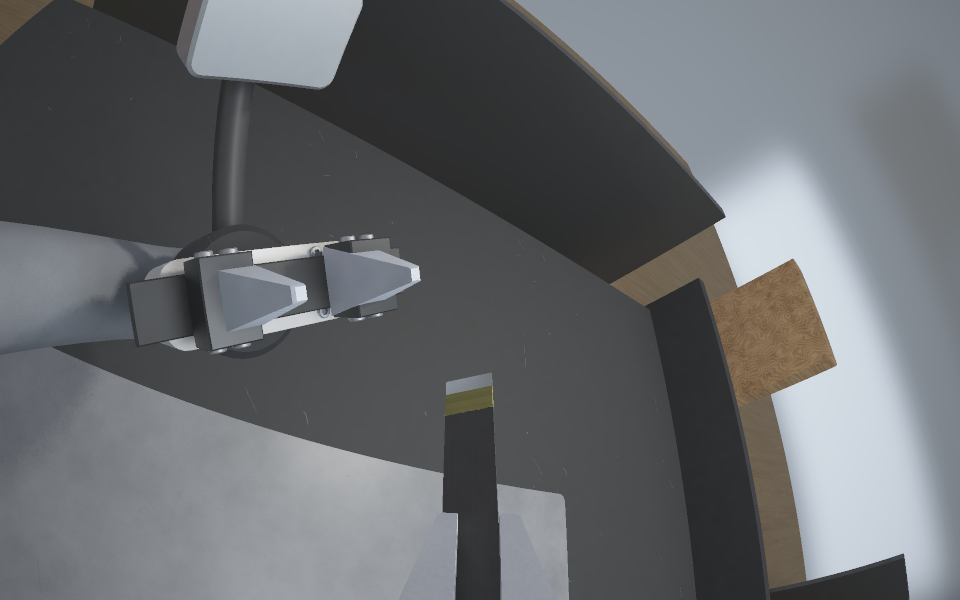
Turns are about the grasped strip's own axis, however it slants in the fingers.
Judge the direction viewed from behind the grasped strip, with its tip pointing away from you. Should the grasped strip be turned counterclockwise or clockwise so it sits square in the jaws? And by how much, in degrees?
17.7° clockwise
